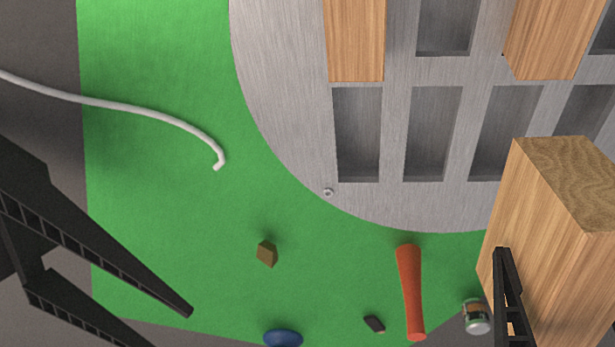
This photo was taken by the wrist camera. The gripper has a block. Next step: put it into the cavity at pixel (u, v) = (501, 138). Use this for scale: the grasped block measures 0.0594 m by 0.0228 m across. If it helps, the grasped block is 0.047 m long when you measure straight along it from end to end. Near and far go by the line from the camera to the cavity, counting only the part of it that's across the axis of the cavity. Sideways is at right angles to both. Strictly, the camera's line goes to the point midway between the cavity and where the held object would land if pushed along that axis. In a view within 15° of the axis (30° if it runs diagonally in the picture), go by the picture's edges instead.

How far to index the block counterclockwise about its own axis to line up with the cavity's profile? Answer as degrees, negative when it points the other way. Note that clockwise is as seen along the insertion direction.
1
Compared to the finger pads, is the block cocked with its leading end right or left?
Left
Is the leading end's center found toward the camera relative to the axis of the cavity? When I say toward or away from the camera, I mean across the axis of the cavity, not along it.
Yes
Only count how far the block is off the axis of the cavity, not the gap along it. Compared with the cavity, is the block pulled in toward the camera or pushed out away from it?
Pulled in
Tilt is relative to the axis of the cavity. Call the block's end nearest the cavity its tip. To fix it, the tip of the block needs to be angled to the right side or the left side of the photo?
It needs to be angled to the right side.
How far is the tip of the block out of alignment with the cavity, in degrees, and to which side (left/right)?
7 degrees, left
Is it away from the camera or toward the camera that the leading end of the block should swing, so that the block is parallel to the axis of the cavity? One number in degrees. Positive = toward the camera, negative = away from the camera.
6
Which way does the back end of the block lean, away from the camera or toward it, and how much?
Toward the camera, 6 degrees.
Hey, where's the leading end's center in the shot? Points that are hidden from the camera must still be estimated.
(521, 210)
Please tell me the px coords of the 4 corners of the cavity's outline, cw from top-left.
(493, 85), (544, 85), (507, 181), (466, 181)
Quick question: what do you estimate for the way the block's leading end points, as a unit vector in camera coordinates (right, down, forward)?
[-0.06, -0.67, 0.74]
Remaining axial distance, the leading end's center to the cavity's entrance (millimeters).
75.5 mm
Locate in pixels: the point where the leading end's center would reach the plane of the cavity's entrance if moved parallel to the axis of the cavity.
(480, 98)
